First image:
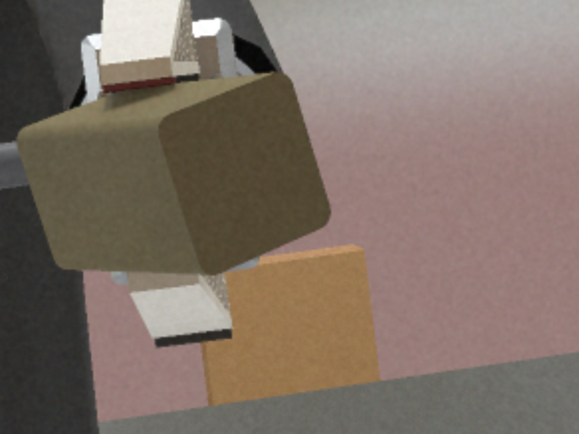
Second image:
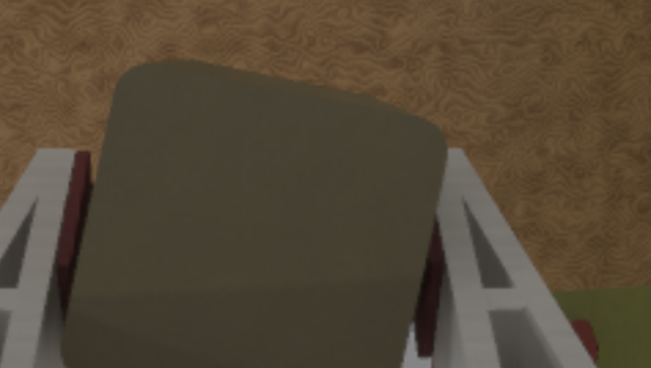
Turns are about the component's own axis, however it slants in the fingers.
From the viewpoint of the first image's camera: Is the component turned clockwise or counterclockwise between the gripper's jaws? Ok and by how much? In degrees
Counterclockwise, 12 degrees
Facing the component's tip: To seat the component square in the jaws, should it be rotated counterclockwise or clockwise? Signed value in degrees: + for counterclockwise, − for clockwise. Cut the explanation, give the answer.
-12
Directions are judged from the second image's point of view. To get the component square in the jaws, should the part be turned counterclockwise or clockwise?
Counterclockwise
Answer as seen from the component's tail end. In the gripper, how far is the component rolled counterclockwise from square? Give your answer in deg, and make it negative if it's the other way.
-12
